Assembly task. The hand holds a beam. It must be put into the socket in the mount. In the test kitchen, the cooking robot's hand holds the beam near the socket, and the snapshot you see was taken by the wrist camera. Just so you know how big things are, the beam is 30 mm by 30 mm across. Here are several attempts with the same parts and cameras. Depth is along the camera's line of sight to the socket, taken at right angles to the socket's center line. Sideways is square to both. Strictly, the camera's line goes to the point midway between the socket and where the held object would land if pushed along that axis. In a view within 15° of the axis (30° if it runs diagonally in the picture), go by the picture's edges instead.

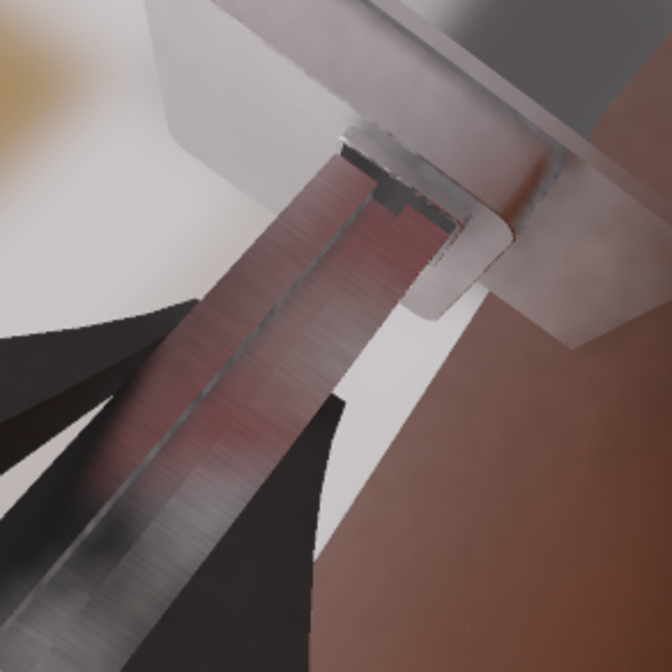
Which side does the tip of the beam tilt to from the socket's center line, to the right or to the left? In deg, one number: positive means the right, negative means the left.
0

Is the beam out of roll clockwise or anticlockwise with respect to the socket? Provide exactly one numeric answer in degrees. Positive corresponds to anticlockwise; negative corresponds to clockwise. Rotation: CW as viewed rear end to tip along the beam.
0

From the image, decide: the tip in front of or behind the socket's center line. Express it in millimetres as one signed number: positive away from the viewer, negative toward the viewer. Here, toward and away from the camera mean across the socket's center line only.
0

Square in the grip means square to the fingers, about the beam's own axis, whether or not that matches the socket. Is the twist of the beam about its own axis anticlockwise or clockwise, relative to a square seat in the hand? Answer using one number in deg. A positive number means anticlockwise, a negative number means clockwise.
0

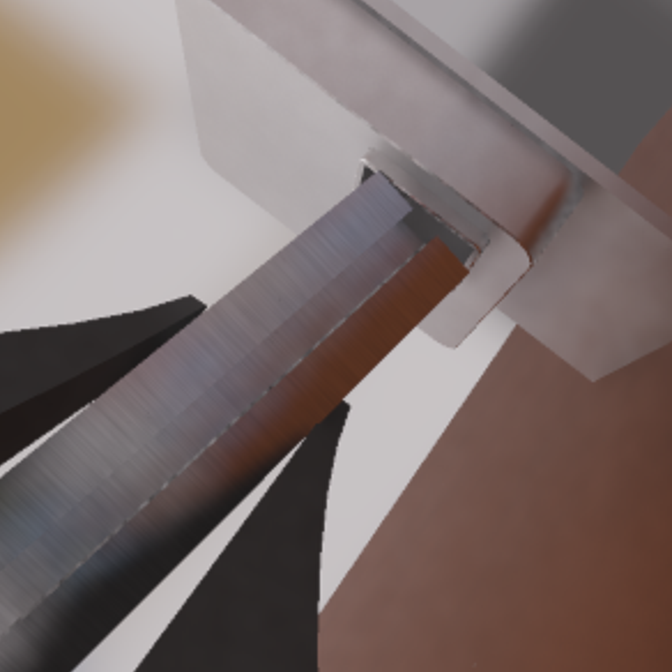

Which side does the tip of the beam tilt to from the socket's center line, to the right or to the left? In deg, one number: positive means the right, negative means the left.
+6

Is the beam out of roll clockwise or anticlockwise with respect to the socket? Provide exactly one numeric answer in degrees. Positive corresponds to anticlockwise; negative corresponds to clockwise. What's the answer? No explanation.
-11

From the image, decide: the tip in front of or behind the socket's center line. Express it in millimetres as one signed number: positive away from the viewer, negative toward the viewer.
0

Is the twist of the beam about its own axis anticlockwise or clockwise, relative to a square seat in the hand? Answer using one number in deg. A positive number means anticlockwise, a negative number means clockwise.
-9

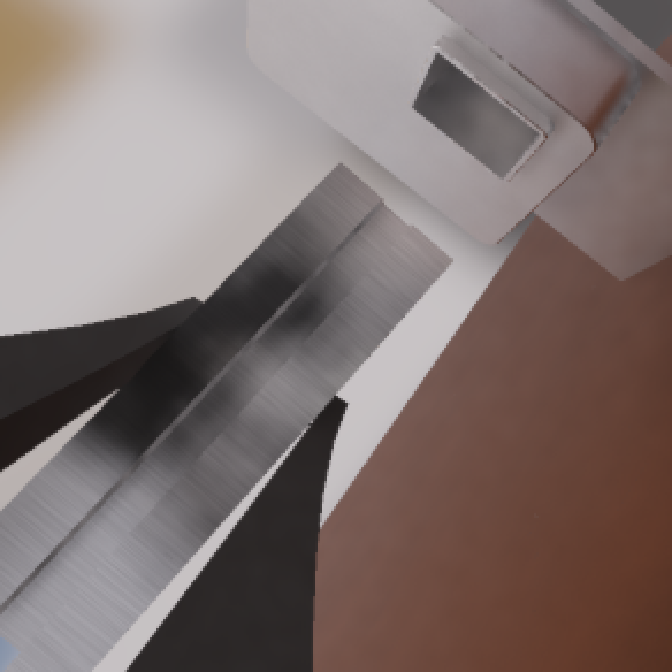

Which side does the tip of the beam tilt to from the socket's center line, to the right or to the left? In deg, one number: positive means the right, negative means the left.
+2

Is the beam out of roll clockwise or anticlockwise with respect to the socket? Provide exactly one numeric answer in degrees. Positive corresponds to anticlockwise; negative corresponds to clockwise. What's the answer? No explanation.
+1

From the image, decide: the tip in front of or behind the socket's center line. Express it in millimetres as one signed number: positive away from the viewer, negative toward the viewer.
-6

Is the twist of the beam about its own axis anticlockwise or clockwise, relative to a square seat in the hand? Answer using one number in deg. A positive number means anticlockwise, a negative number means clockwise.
+1

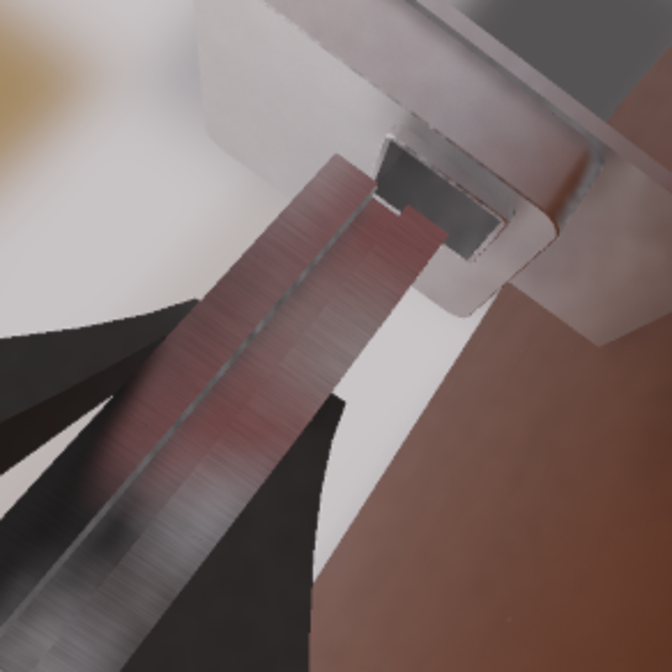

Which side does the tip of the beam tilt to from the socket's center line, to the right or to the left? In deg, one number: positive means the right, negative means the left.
0

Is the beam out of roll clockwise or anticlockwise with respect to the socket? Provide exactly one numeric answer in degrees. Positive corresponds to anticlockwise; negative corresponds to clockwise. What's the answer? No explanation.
0

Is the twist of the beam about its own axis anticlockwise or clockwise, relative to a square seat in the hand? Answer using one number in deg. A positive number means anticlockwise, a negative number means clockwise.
0

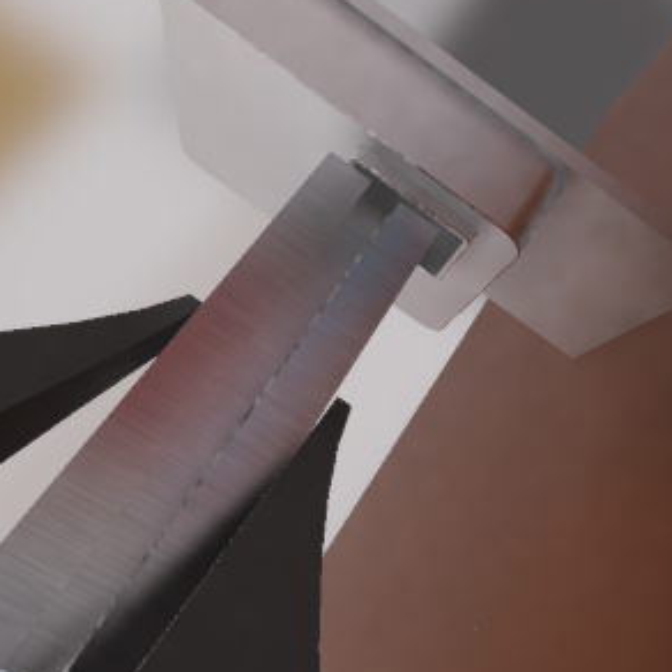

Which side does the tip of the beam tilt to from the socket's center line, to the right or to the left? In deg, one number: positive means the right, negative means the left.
-3

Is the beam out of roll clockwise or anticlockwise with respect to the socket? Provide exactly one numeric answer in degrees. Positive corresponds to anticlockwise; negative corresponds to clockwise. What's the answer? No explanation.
-7

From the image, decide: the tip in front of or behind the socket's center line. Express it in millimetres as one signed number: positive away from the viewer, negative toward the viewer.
0

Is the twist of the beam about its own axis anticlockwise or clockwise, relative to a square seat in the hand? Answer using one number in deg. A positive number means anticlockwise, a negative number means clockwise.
-7

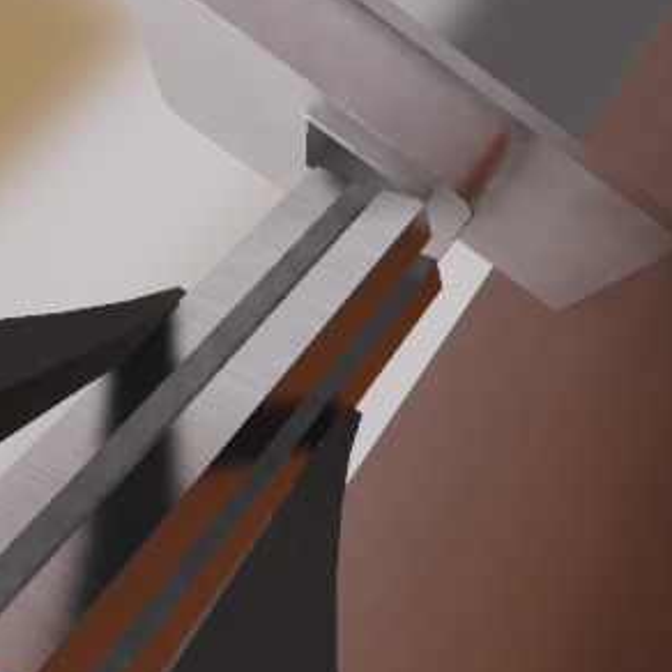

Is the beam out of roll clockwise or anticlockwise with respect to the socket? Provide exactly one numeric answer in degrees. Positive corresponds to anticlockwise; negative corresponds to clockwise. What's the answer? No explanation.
+30

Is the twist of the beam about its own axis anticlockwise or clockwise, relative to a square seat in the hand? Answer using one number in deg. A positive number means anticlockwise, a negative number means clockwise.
+30

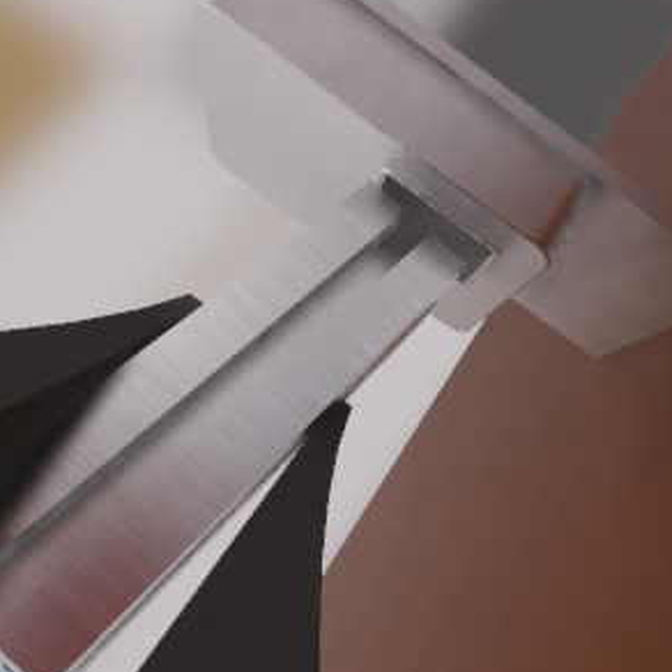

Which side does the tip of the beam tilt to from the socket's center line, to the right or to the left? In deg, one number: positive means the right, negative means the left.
+9

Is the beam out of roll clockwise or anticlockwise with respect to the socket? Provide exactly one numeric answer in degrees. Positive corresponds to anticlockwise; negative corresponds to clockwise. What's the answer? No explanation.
+2

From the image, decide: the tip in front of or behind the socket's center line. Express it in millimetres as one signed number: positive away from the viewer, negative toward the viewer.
+4

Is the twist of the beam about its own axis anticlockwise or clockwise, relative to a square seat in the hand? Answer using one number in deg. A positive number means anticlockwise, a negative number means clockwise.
+1

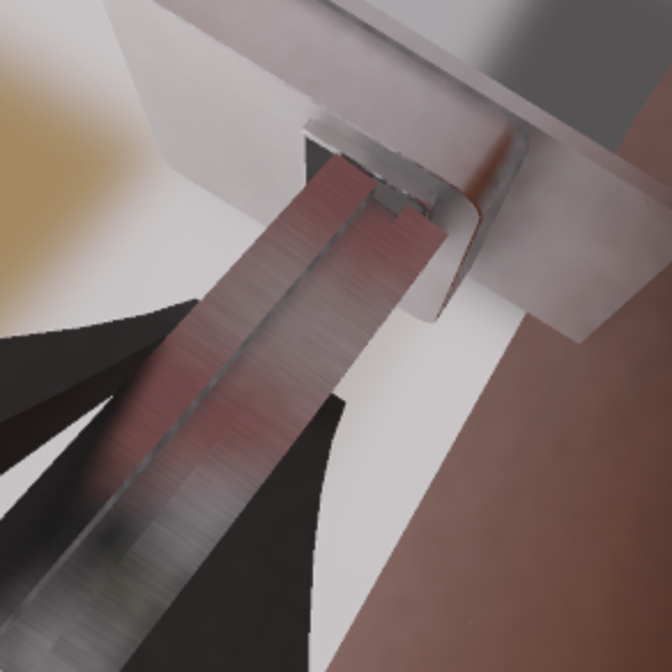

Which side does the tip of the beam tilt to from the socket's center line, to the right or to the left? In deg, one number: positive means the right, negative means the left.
+2

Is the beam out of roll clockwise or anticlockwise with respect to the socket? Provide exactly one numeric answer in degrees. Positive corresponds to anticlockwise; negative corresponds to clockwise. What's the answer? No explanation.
-6

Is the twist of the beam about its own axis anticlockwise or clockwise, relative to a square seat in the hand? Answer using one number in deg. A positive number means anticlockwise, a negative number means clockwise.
0
